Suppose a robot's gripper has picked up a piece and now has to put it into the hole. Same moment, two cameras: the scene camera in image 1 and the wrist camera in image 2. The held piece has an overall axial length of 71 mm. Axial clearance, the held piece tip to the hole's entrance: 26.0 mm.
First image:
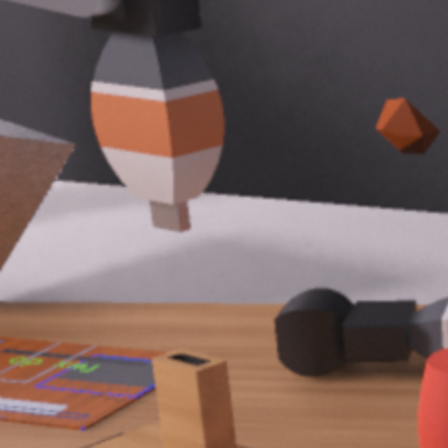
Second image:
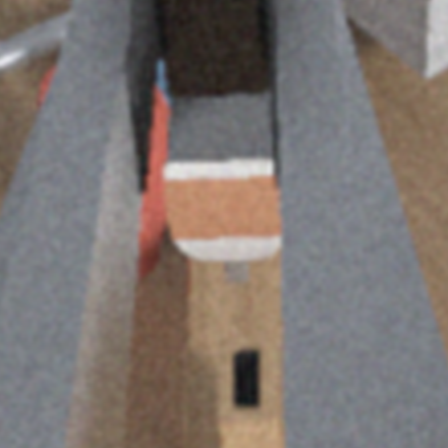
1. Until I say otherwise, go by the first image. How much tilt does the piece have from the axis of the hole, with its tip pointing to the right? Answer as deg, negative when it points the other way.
0
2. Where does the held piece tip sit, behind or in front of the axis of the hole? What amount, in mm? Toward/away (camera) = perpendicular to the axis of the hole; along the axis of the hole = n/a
behind, 0.2 mm
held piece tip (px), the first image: [171, 228]
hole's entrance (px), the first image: [189, 359]
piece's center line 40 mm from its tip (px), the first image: [144, 12]
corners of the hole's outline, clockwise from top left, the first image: [165, 357], [180, 352], [213, 361], [197, 366]
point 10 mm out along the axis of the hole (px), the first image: [183, 310]
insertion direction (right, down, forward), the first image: [0.05, 0.93, 0.37]
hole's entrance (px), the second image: [246, 378]
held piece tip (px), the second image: [236, 257]
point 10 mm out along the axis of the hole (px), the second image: [243, 334]
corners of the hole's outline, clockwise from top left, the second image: [233, 349], [260, 348], [261, 408], [232, 409]
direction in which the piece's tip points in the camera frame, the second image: [-0.02, 0.68, 0.73]
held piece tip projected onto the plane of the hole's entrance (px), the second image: [247, 379]
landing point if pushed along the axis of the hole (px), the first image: [188, 359]
